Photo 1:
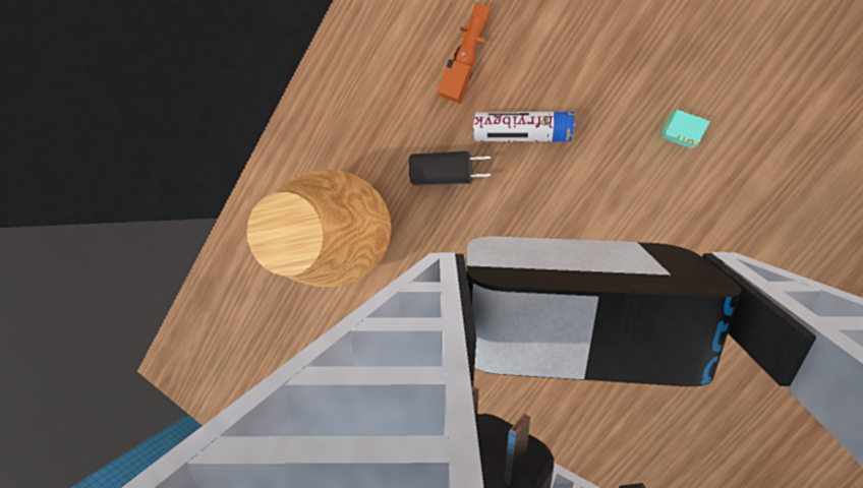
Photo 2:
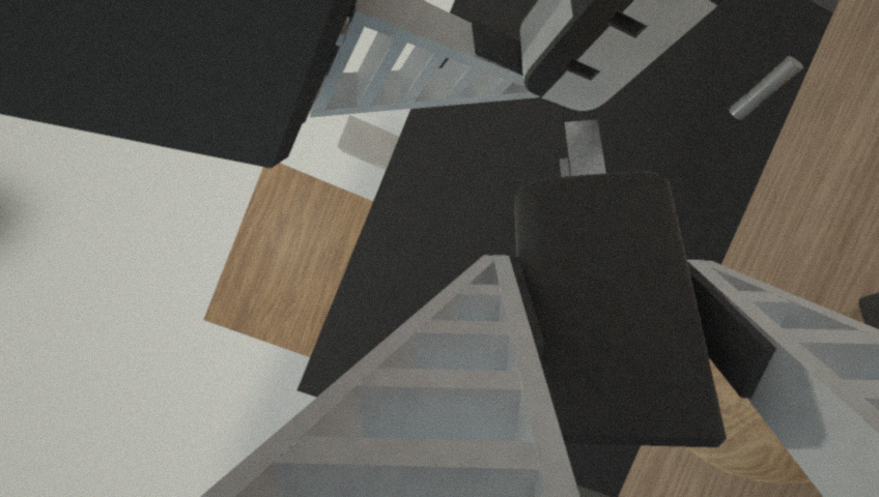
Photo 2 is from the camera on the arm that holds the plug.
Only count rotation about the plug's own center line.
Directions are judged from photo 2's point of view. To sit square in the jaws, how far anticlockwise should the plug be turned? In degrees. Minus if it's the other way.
-10
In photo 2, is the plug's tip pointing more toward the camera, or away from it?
away
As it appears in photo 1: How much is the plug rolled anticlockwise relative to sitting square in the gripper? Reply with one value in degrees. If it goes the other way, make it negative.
-10
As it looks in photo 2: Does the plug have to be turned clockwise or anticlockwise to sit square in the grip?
clockwise
